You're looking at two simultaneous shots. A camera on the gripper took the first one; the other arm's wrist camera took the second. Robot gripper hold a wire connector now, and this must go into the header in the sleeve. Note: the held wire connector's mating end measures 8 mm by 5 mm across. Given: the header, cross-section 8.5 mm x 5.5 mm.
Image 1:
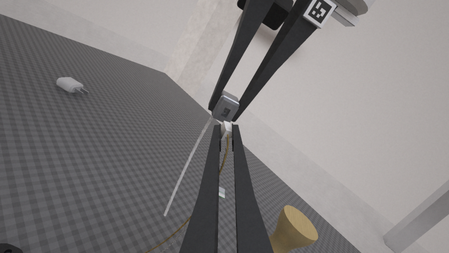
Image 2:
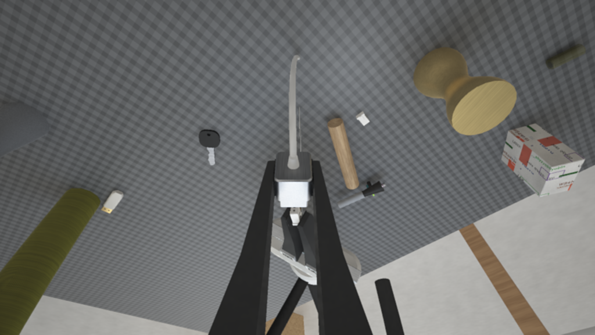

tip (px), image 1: (224,125)
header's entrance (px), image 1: (225,112)
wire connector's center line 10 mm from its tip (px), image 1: (226,132)
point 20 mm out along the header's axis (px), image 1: (226,122)
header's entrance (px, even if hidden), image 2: (293,193)
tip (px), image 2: (294,208)
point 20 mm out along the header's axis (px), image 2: (294,213)
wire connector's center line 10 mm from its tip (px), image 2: (296,216)
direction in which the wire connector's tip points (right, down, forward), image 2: [-0.15, -0.63, -0.76]
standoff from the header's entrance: 19.5 mm
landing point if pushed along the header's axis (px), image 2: (294,189)
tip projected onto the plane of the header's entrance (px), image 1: (224,115)

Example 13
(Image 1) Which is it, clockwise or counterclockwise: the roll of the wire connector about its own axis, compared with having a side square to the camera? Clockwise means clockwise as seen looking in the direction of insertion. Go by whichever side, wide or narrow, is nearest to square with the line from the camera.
clockwise

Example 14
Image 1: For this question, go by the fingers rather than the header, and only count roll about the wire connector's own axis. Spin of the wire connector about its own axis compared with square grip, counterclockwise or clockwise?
clockwise

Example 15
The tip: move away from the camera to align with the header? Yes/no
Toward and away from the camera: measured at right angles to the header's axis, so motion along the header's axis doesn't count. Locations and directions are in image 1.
no

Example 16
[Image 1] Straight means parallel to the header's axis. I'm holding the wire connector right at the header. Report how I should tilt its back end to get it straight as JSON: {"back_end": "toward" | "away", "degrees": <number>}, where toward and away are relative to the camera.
{"back_end": "toward", "degrees": 8.6}
